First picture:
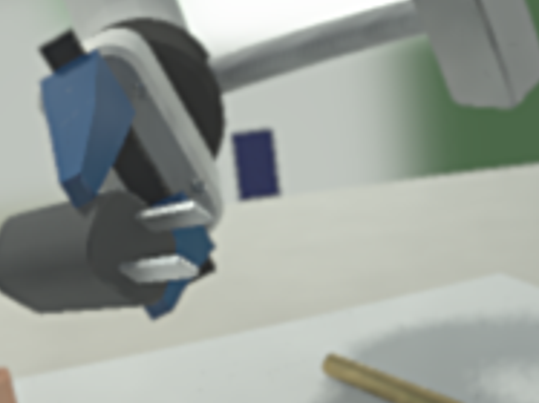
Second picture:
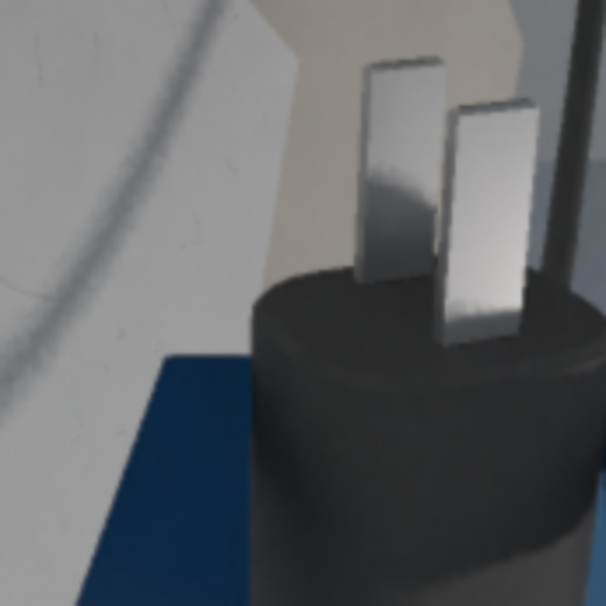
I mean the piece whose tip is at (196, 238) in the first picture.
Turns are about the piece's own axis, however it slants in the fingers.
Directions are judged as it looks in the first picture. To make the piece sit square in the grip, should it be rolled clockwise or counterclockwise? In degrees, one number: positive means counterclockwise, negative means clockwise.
-23
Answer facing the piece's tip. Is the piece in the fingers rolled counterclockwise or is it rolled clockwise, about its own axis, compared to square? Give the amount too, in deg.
Counterclockwise, 23°
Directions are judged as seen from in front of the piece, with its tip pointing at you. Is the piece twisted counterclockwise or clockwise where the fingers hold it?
Counterclockwise
